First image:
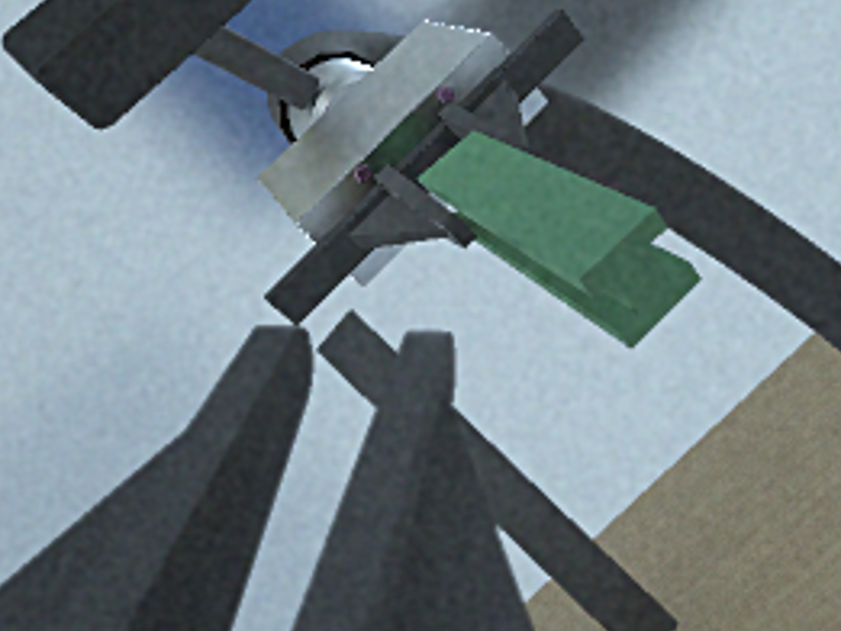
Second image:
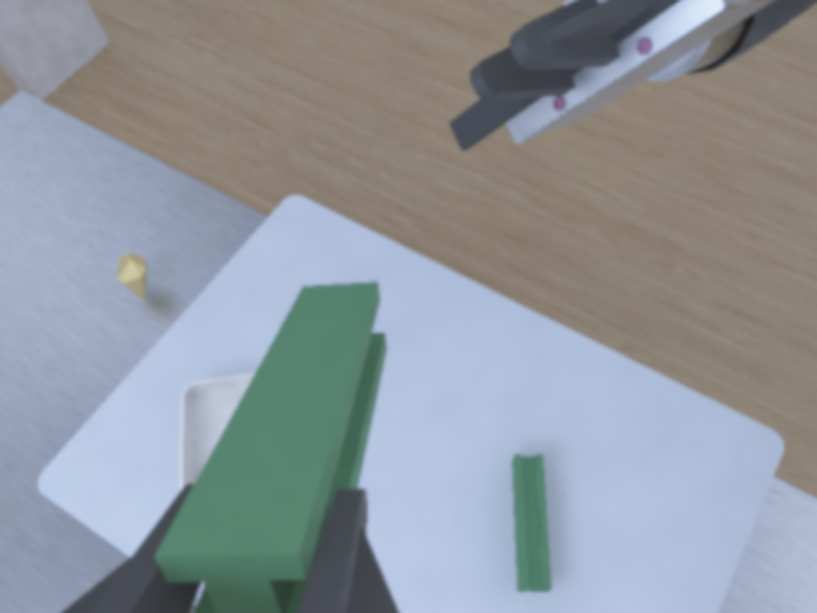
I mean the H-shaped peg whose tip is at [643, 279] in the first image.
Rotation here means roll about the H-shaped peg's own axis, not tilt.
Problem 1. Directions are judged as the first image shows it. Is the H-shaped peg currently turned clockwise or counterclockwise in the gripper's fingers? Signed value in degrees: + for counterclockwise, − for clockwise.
-4.7
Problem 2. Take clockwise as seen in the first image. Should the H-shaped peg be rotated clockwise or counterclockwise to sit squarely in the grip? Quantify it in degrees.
Counterclockwise, 4.7 degrees
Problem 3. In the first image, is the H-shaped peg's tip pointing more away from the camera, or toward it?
Toward
